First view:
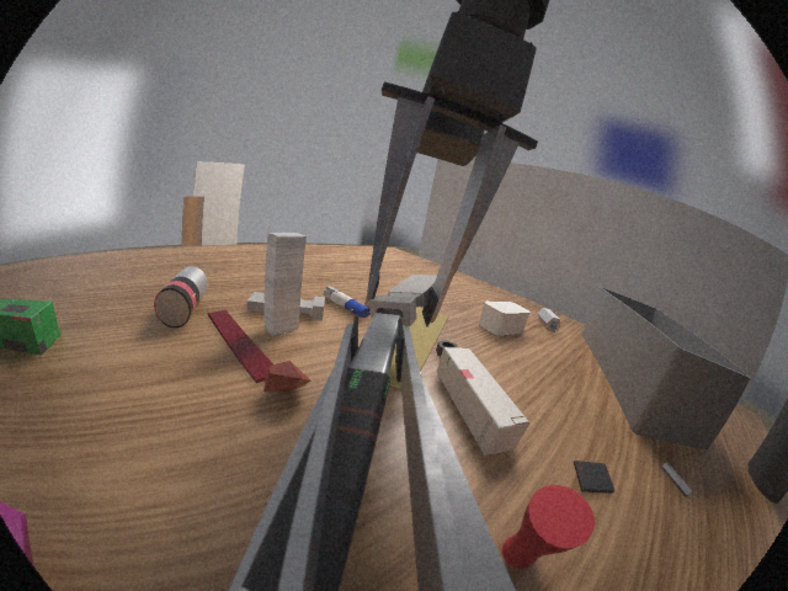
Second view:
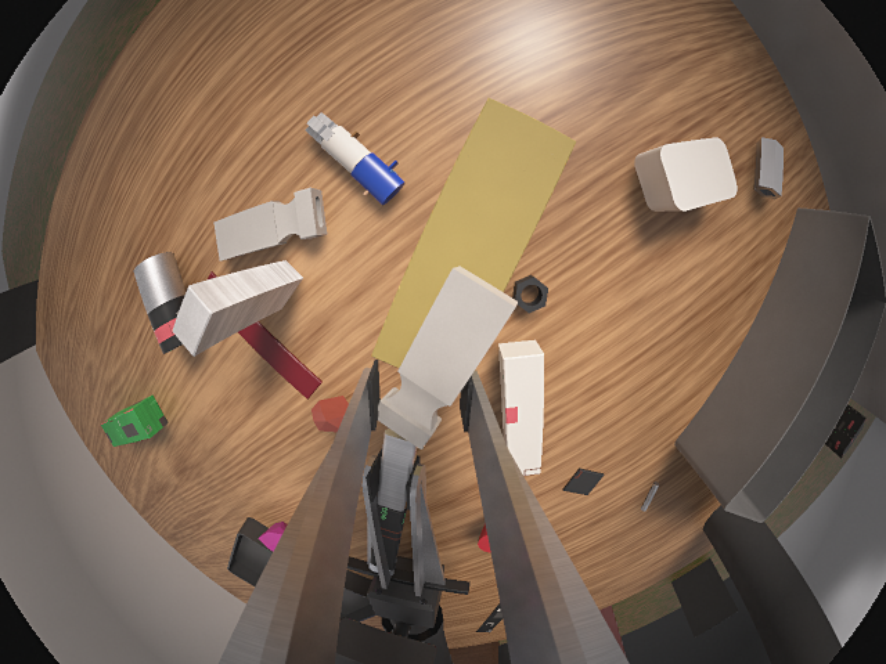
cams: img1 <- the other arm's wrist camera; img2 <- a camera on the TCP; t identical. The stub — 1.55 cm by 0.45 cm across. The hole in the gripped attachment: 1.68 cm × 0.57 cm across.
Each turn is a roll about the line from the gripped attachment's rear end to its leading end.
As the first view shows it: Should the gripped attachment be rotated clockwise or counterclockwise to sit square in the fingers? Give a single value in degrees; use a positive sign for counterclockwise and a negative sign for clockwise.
-23.7

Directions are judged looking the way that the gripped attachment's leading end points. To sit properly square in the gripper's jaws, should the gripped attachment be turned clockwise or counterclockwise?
counterclockwise
